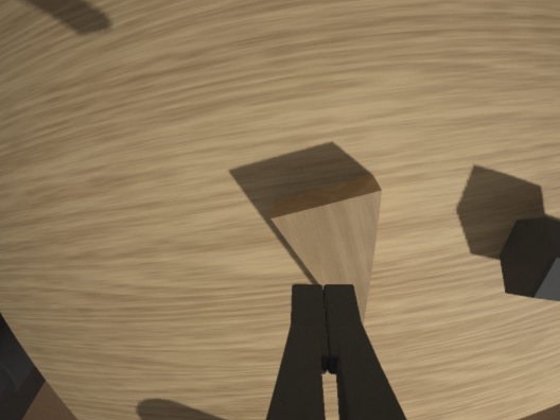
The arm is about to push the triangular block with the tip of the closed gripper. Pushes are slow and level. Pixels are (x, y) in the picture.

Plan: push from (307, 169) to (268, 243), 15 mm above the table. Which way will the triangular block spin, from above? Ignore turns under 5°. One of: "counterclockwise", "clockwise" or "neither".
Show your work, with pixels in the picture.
In the picture, it goes mostly down.
The center of mass is at (338, 246).
The push's line passes left of the center of mass.
Pushing down, left of the center of mass, turns it counterclockwise.
Answer: counterclockwise
